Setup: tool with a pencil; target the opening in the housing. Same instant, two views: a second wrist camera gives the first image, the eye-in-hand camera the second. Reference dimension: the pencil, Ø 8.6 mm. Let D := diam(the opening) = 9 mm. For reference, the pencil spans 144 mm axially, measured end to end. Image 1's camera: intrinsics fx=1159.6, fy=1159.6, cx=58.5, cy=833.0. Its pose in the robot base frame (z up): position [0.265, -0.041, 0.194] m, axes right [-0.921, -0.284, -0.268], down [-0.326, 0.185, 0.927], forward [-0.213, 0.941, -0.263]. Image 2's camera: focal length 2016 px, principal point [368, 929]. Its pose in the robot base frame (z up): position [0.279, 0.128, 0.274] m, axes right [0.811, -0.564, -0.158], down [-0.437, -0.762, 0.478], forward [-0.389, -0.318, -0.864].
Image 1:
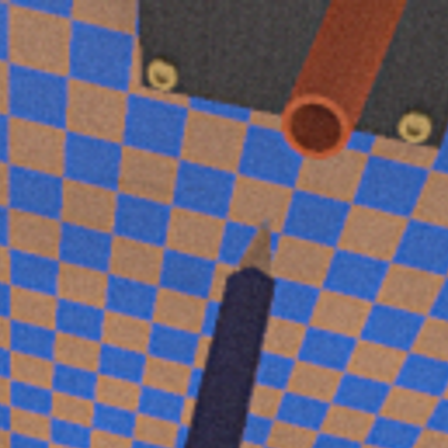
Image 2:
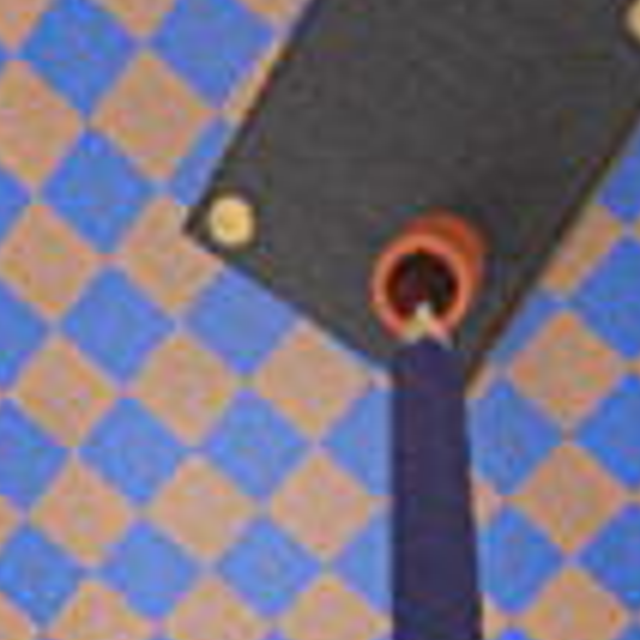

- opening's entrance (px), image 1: [315, 128]
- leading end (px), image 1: [266, 220]
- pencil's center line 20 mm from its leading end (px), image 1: [247, 300]
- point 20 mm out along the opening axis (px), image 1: [275, 221]
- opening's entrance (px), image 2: [421, 287]
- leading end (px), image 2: [423, 308]
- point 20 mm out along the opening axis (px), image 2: [407, 306]
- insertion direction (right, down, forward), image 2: [0.10, -0.40, 0.91]
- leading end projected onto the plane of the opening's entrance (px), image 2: [436, 287]
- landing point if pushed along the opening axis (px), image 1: [310, 118]
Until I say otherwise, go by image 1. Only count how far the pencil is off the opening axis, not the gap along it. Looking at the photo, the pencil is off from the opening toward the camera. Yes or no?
Yes
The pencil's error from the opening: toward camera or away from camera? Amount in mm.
Toward camera, 1.3 mm.
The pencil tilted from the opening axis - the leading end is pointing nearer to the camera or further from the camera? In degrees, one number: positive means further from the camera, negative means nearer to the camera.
14
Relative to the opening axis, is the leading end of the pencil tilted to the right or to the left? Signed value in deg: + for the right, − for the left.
-6
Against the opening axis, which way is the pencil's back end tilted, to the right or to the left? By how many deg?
right, 6°
